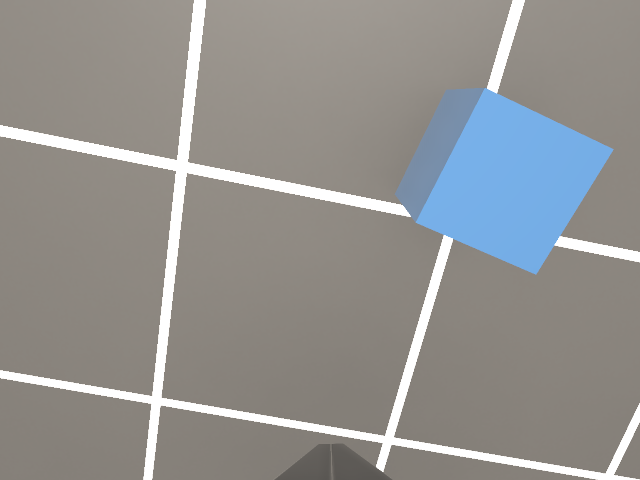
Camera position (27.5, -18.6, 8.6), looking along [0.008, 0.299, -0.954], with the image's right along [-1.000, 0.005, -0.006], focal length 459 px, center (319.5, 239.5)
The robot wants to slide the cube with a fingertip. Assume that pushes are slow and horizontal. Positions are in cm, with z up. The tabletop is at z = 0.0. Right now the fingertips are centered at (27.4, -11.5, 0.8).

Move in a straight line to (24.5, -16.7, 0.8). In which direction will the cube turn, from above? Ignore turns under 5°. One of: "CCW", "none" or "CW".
CCW
